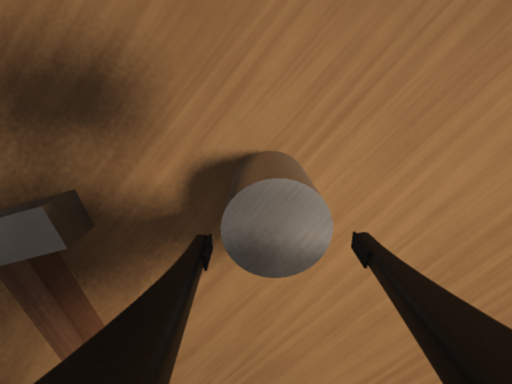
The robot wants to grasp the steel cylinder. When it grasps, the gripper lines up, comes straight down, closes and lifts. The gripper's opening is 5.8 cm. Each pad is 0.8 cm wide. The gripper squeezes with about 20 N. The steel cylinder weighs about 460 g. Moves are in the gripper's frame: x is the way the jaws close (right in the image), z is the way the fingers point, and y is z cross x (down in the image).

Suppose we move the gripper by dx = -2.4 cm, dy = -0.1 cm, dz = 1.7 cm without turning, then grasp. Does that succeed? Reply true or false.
false
